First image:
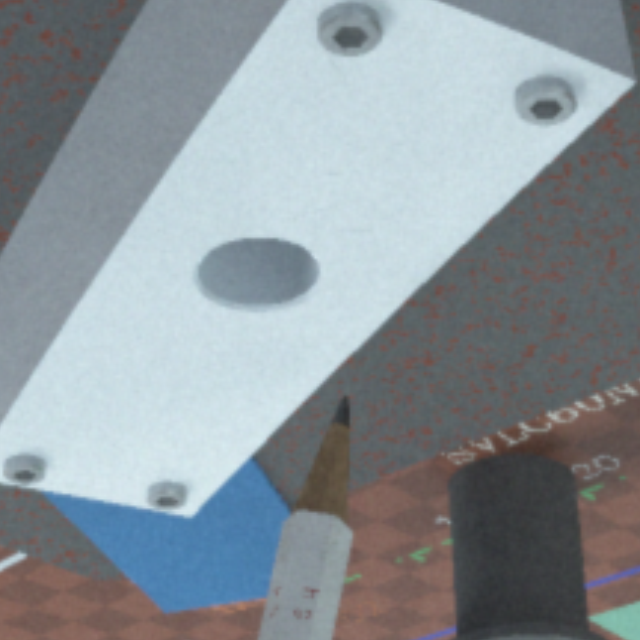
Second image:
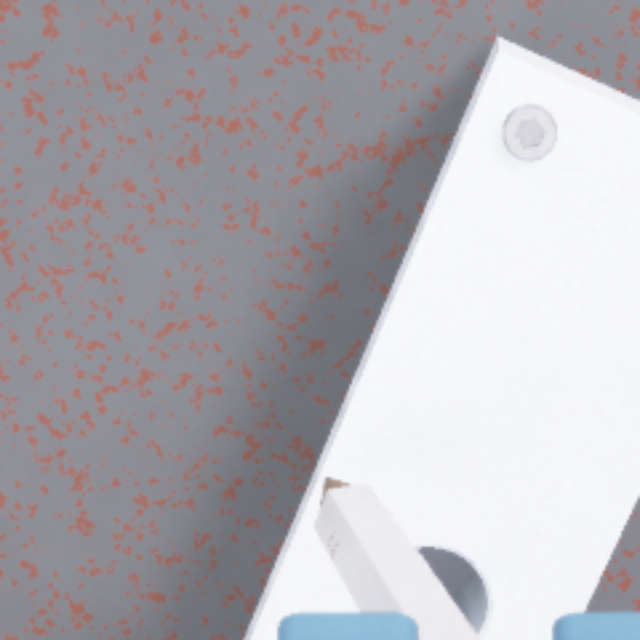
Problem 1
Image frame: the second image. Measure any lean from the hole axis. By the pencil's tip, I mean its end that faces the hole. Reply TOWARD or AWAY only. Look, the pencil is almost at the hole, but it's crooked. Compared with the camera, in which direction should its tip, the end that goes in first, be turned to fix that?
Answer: TOWARD
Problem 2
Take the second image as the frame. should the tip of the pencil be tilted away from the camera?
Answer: no
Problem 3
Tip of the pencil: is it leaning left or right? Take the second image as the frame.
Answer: Left.
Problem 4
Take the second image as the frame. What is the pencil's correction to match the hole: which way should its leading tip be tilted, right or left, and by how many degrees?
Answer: Right, 12 degrees
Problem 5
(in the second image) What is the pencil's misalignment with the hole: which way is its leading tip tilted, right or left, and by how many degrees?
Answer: Left, 12 degrees
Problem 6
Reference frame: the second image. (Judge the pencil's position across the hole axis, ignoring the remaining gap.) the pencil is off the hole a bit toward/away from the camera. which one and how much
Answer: toward, 12.1 mm
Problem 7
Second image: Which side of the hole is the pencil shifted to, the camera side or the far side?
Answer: The camera side, 12.1 mm.
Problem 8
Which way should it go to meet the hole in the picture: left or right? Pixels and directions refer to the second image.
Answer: Right
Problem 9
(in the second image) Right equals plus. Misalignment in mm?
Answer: -11.7 mm
